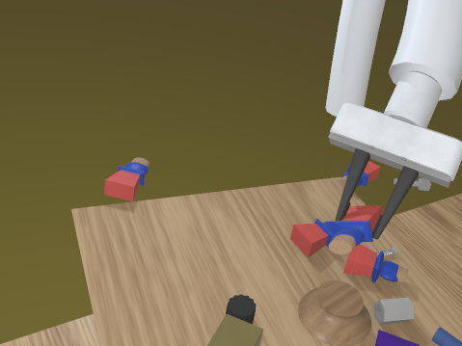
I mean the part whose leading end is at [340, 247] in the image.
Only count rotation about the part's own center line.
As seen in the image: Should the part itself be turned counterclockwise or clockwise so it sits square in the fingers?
clockwise
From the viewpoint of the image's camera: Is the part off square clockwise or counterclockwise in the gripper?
counterclockwise
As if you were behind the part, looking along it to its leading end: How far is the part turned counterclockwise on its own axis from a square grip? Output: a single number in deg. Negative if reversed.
-25
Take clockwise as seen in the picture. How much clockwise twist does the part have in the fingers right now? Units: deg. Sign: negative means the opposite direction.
-25
